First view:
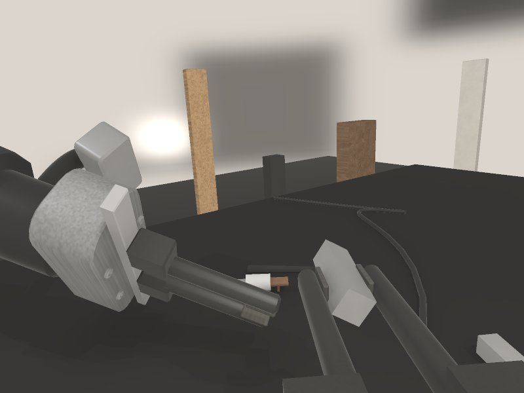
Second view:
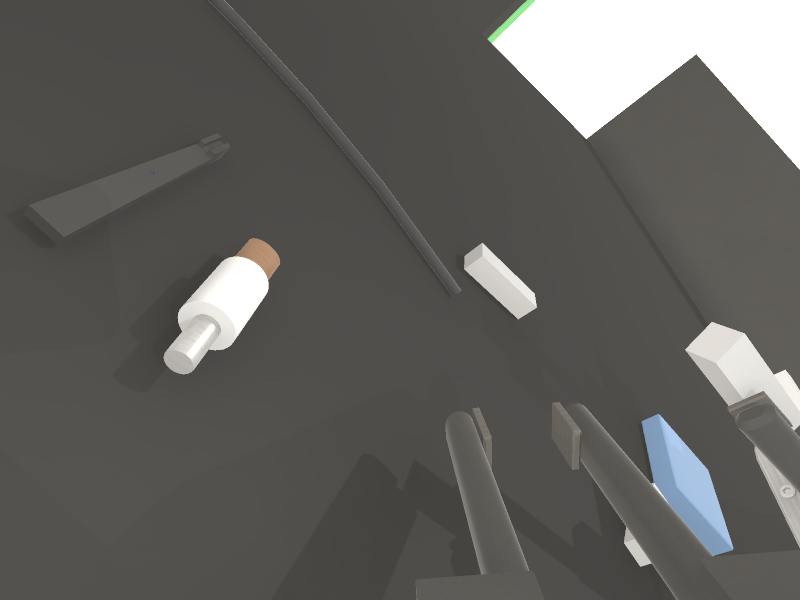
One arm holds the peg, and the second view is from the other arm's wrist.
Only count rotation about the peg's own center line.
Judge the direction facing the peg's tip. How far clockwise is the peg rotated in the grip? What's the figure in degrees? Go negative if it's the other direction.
-31

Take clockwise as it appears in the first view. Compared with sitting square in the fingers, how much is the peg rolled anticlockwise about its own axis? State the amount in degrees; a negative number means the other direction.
-31

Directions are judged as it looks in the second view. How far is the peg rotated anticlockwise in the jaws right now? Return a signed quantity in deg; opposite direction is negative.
31
